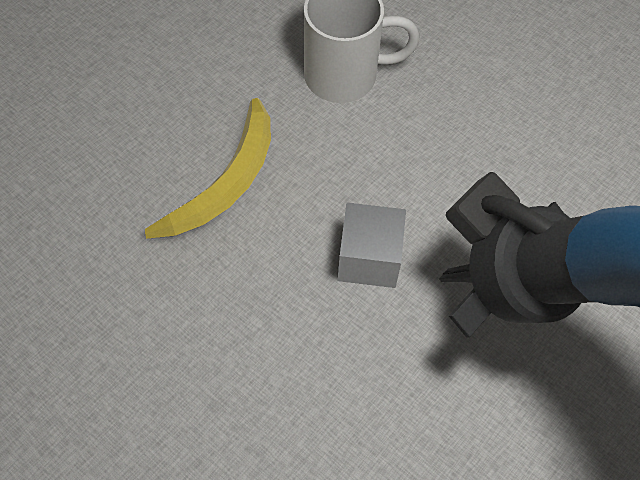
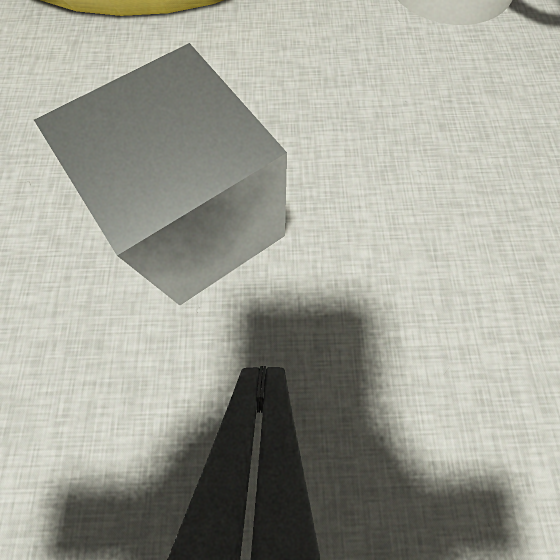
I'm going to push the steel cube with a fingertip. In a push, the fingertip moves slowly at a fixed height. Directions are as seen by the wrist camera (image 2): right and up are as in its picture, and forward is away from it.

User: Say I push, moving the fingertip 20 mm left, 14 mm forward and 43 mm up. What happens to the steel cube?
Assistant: It slides along with almost no turn.

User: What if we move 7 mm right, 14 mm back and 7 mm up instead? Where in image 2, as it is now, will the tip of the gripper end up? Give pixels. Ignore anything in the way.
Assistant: [284, 363]

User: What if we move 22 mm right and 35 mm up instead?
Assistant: [328, 266]

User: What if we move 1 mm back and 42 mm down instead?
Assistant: [263, 503]

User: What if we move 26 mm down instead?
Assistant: [263, 451]

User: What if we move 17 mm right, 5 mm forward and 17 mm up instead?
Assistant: [311, 319]
